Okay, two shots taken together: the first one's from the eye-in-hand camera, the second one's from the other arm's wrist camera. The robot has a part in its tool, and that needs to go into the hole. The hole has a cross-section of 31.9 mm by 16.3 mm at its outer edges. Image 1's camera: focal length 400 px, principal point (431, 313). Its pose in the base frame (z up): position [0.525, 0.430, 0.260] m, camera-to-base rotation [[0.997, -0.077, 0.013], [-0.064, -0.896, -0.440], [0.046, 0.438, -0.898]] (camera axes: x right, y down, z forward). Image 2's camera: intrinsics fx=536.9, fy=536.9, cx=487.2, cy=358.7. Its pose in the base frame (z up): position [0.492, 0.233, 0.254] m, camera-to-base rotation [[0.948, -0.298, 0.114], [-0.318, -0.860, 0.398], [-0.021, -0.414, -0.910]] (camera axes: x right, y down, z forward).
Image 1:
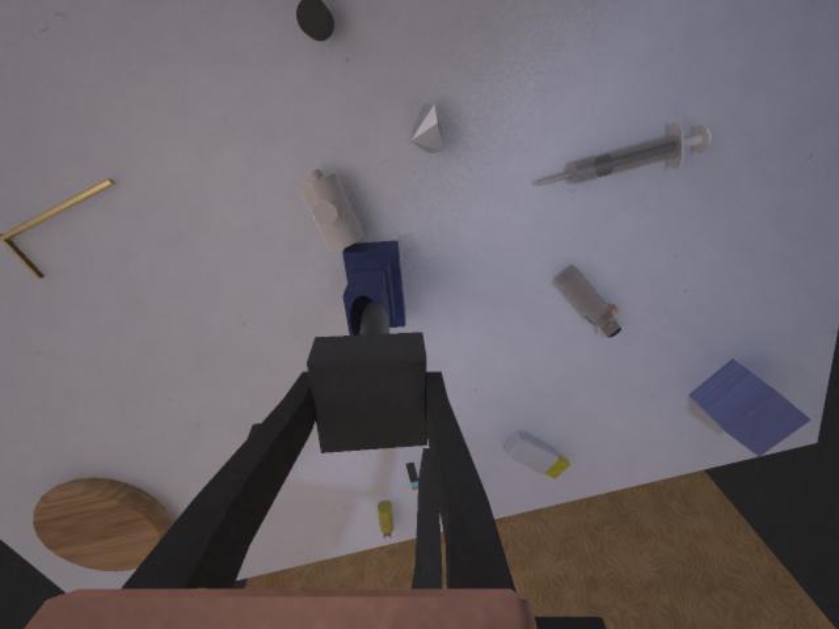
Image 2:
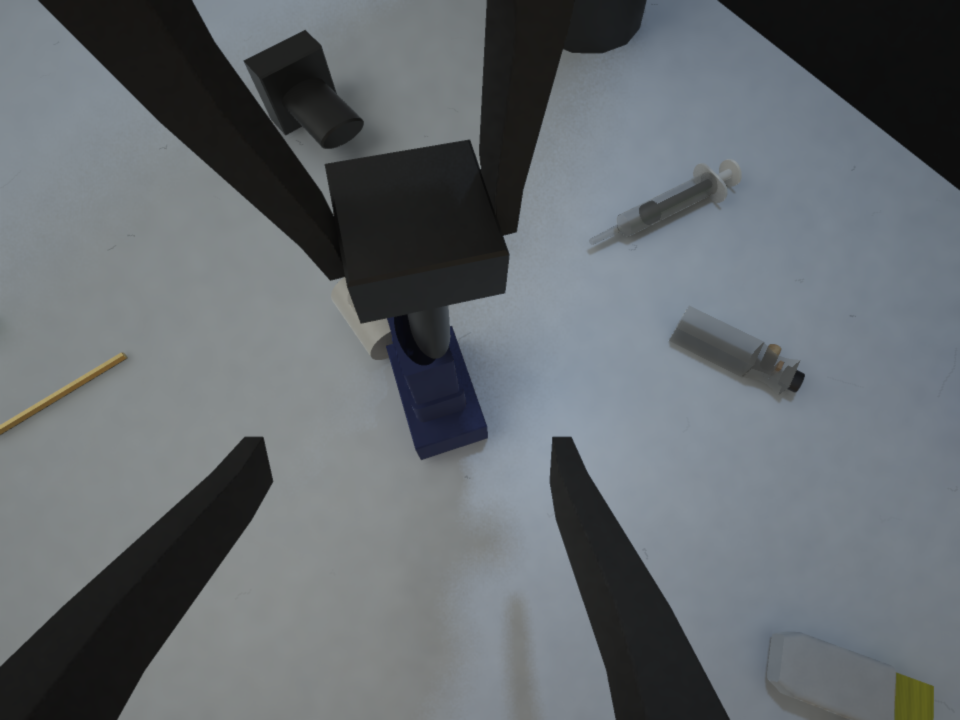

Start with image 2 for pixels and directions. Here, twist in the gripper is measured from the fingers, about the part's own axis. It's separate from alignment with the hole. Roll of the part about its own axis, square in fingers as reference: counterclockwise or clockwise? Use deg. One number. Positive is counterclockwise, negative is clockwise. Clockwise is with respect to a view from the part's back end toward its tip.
0

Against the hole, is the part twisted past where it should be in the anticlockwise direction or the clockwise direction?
clockwise

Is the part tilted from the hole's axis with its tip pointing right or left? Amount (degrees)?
3° left
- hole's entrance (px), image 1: (366, 322)
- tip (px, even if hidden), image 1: (375, 327)
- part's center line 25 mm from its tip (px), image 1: (374, 351)
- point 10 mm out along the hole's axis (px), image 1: (364, 332)
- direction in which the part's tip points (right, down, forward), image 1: [-0.10, -0.43, 0.90]
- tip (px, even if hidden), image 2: (429, 325)
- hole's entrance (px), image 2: (416, 329)
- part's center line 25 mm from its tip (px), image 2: (424, 289)
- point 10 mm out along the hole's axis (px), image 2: (413, 316)
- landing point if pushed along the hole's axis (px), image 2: (430, 328)
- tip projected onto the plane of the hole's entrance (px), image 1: (376, 324)
